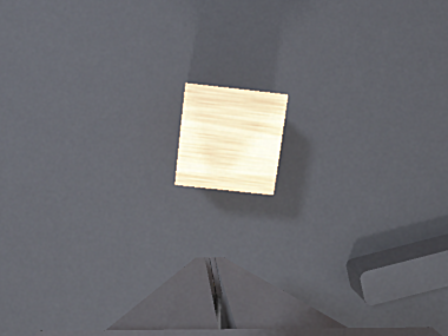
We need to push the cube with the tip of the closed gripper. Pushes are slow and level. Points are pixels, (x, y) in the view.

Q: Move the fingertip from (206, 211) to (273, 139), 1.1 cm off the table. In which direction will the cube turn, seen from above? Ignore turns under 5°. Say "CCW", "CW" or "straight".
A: CCW
